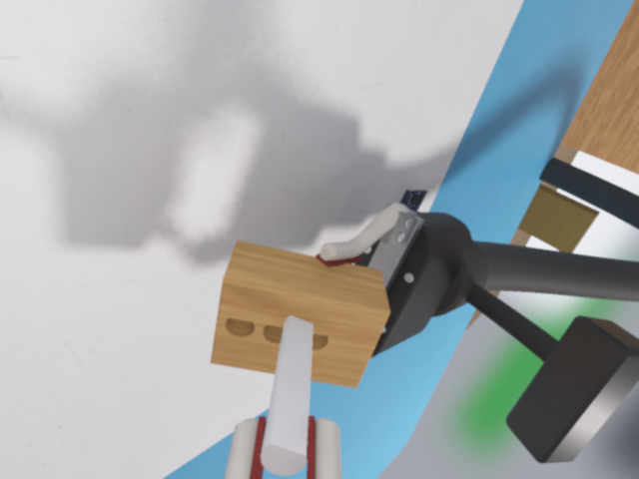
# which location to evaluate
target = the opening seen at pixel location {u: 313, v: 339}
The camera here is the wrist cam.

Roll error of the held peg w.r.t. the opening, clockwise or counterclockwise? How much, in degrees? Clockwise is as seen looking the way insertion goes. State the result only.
clockwise, 10°
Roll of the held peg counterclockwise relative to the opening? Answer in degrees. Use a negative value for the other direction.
-10
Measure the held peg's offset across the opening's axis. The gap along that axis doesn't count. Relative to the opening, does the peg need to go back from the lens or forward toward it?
Back from the lens, 10 mm.
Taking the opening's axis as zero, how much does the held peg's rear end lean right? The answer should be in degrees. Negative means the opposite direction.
-1
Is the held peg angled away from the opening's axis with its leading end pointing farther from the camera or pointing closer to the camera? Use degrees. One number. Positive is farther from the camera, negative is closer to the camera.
10
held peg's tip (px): (298, 326)
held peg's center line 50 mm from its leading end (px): (286, 431)
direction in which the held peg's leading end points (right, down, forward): [0.01, -0.35, 0.94]
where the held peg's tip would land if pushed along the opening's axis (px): (298, 320)
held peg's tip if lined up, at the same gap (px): (313, 345)
